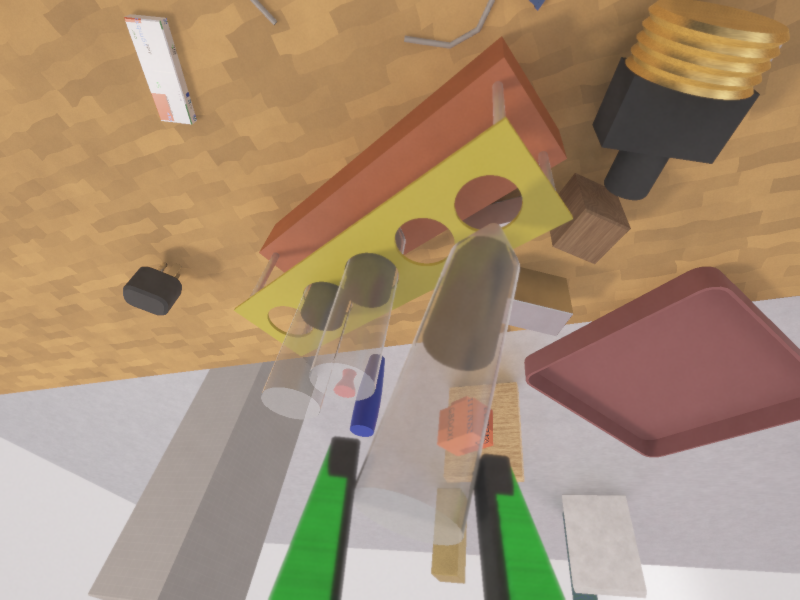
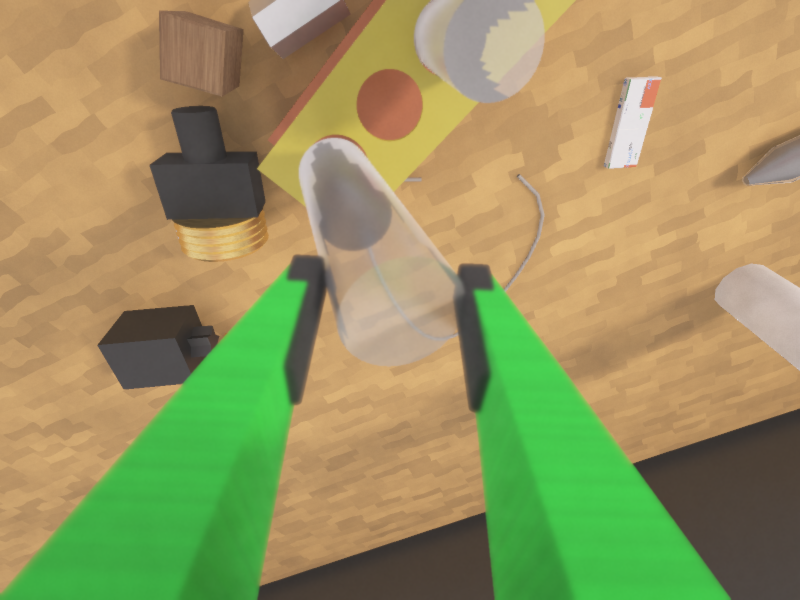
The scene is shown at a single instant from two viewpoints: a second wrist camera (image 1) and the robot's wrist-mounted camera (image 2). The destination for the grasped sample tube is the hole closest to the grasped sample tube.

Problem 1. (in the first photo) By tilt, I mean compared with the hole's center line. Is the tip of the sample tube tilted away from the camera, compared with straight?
Yes

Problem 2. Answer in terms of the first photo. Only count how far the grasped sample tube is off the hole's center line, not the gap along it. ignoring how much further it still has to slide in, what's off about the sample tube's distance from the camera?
it's too far

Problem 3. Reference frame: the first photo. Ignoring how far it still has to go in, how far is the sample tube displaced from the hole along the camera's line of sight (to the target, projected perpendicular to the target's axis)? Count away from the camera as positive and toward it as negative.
+7.4 mm

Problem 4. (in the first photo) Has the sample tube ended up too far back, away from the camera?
Yes

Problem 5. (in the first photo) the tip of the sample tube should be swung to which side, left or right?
left

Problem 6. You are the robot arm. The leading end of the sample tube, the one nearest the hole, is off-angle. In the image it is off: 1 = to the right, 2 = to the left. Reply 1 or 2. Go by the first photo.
1

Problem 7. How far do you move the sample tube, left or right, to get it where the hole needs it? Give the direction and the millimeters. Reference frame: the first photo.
2.4 mm left
